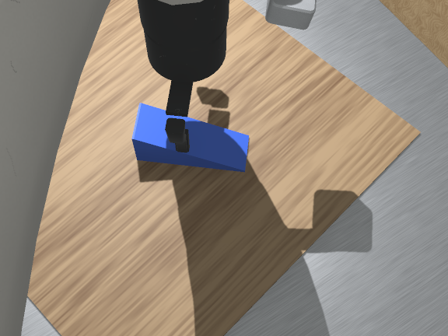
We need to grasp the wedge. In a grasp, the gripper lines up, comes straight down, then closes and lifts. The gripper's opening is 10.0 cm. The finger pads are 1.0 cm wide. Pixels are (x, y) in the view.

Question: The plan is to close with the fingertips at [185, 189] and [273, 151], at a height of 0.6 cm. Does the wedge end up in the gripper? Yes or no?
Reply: No
